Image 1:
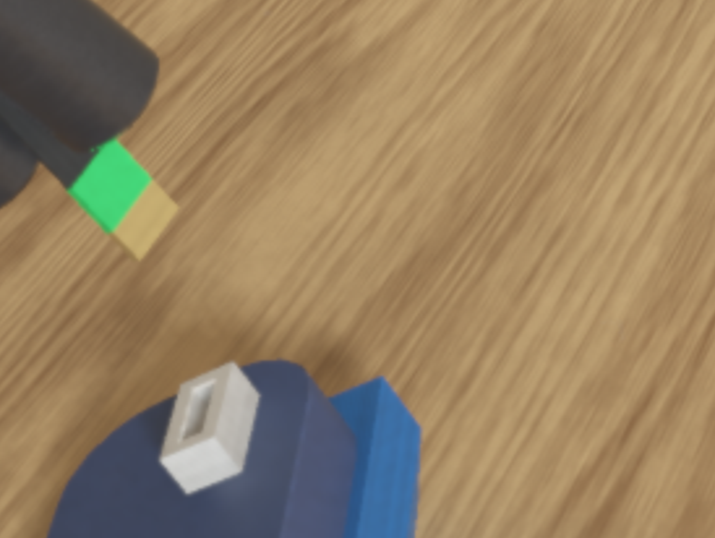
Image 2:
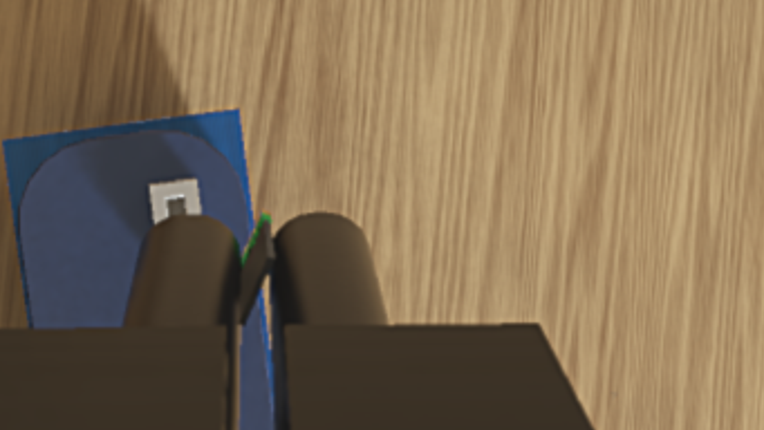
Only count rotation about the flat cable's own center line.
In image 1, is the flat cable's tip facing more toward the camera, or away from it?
Away
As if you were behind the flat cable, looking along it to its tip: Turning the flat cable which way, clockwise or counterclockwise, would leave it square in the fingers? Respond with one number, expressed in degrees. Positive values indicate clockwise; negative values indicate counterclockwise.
-24
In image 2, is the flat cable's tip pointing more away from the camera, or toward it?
Away
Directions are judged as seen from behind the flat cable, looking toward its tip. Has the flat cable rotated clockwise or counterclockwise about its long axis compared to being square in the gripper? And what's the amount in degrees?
Clockwise, 24 deg
